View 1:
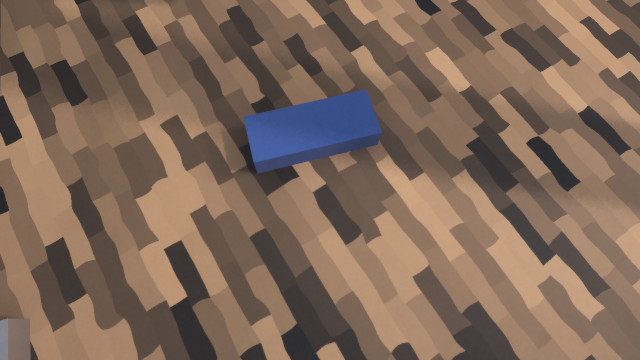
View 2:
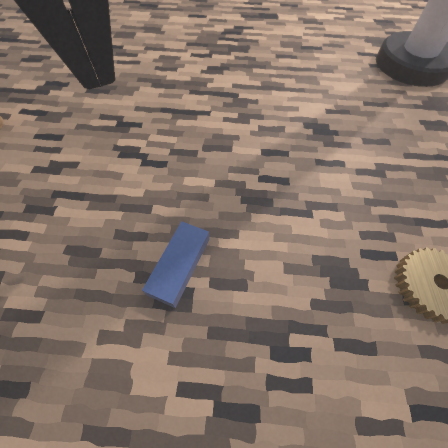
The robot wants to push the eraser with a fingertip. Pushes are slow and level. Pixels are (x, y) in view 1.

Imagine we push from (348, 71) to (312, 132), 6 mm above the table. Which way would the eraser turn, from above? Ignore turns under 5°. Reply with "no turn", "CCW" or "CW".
CW
